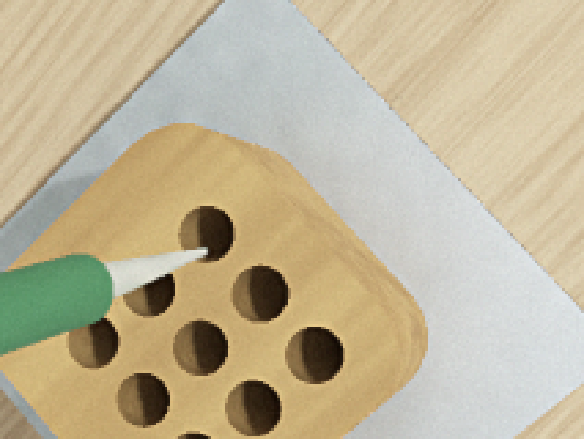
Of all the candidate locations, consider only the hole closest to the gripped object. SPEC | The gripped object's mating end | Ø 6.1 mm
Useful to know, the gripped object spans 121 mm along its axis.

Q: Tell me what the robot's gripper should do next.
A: Tilt the gripped object's tail end 7° right and 6° up in the image, pivoting on its tip. Shift the gripped object 0.28 cm up in the image. Then slide it straight in.
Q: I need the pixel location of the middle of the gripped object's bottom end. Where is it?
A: [203, 251]
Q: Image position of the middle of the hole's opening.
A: [206, 234]
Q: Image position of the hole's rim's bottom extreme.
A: [206, 263]
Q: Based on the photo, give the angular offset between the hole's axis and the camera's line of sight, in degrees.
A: 14°
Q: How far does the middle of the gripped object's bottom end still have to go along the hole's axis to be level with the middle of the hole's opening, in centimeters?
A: Hard to tell from nearly end-on: probably 0.00 to 1.70 cm. A look from the side would settle it.
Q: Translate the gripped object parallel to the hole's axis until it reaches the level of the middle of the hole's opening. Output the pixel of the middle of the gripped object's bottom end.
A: [207, 251]
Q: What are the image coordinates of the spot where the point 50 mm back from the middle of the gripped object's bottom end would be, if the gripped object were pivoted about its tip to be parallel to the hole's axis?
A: [112, 251]
